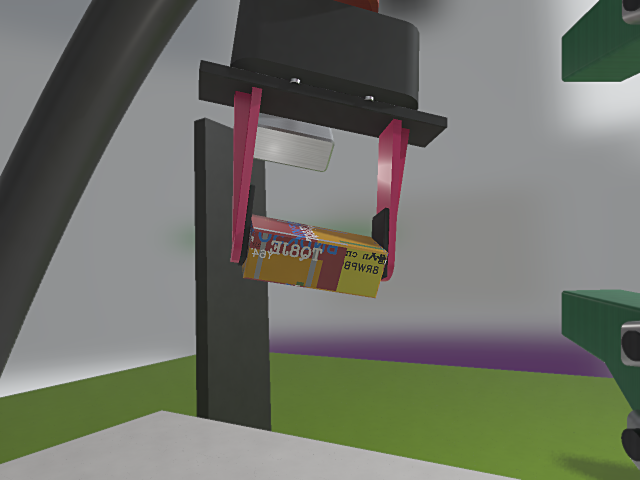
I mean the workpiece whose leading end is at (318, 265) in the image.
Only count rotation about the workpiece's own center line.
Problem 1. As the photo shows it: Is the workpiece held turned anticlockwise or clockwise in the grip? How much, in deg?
Clockwise, 2°

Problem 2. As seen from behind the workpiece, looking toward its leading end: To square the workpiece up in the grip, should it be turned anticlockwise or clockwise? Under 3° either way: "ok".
ok

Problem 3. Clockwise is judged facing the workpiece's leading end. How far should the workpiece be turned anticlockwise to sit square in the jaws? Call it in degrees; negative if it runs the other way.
+2
